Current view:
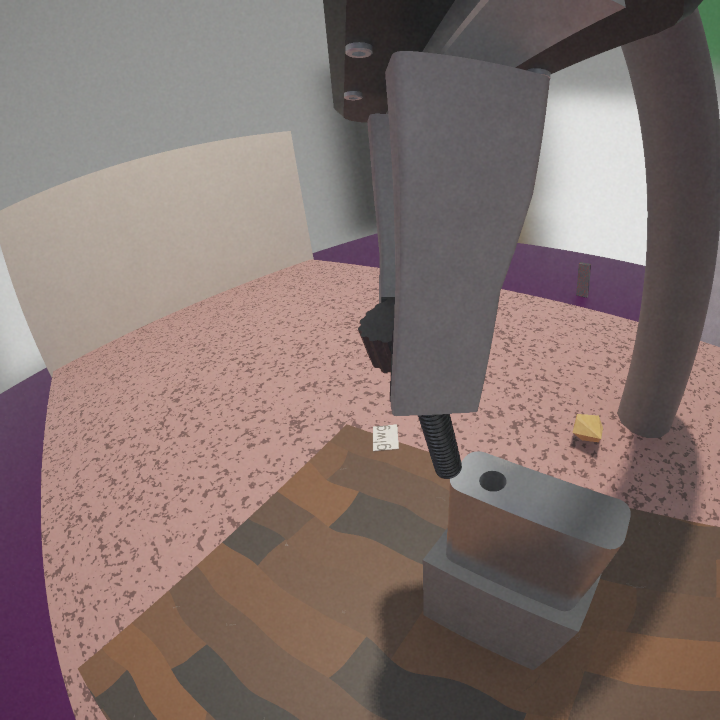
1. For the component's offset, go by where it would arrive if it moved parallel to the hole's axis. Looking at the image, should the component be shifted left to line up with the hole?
No
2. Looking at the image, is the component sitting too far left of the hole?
Yes
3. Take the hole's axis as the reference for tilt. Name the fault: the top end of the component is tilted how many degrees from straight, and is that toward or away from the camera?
8 degrees toward the camera
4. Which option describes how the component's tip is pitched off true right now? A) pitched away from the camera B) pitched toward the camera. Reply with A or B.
A
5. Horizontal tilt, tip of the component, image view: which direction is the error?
Right
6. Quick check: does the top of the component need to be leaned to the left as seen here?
No.
